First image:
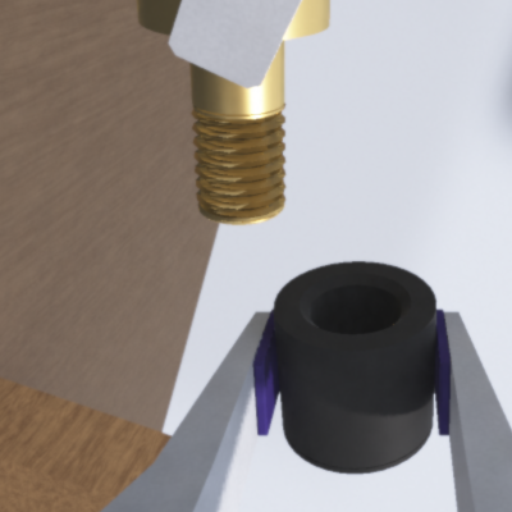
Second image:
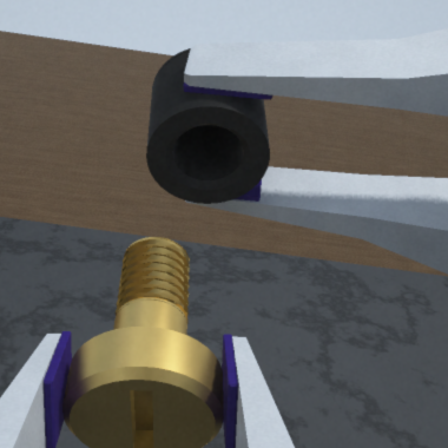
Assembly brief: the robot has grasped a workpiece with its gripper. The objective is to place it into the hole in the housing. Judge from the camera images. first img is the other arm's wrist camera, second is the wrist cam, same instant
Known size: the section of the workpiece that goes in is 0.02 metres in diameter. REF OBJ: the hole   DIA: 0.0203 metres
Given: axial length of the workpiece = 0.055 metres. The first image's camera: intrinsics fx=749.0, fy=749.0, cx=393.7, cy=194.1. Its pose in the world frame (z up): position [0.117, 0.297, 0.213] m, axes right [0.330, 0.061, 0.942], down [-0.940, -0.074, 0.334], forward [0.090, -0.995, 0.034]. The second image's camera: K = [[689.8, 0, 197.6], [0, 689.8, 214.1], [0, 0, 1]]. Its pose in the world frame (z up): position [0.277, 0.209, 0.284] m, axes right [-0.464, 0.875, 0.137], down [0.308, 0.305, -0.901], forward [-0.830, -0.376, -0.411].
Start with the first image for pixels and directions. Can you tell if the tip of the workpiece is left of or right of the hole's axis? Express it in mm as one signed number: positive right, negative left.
-24

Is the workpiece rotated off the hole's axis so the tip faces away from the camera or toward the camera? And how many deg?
0 degrees

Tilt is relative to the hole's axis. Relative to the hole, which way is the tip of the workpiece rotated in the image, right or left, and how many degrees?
Left, 3 degrees

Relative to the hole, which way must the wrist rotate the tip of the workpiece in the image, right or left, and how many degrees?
Right, 3 degrees

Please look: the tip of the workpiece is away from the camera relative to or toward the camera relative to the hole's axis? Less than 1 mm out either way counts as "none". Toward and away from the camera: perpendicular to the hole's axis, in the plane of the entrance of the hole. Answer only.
away
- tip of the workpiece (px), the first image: (241,207)
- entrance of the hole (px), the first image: (355,301)
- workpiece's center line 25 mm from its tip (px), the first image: (238,100)
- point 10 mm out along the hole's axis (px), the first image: (354,261)
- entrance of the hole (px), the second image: (208,158)
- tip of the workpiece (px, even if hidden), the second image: (156,259)
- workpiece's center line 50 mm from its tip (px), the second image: (144,404)
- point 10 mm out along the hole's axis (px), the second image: (208,180)
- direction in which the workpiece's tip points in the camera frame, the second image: [0.01, -0.64, 0.77]
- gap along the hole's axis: 16 mm
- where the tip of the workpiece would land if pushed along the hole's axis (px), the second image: (158,222)
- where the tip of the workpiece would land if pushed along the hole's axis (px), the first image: (247,268)

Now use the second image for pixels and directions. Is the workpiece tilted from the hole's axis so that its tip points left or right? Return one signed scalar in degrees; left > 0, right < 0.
-1

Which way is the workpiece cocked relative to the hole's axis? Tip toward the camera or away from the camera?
away
